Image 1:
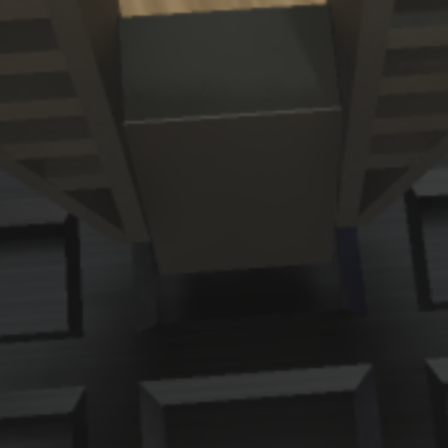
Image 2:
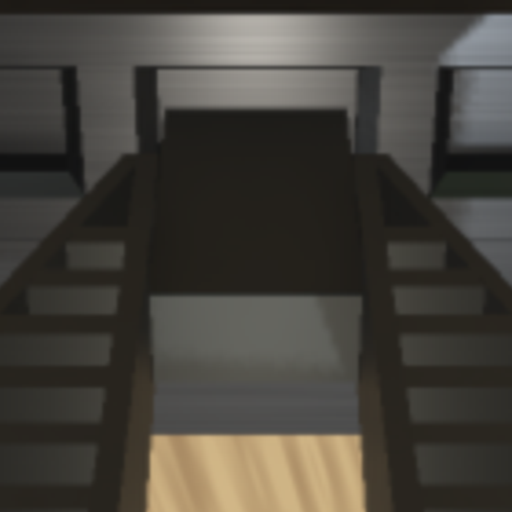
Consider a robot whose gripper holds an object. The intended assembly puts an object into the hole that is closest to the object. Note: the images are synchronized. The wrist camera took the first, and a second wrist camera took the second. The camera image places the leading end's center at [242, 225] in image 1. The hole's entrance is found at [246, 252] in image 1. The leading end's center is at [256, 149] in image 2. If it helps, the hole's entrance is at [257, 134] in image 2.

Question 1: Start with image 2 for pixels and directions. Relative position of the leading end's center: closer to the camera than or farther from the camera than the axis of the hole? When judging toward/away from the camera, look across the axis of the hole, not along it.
Closer

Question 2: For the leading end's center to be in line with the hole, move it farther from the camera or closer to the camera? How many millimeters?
Farther, 1.1 mm
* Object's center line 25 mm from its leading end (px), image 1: [228, 64]
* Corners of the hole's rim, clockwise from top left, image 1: [147, 205], [334, 192], [346, 300], [154, 315]
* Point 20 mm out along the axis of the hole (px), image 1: [236, 140]
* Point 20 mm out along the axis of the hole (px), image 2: [257, 273]
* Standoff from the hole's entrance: 3.8 mm
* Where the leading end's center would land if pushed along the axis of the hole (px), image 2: [256, 125]
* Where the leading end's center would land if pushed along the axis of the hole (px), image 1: [244, 243]
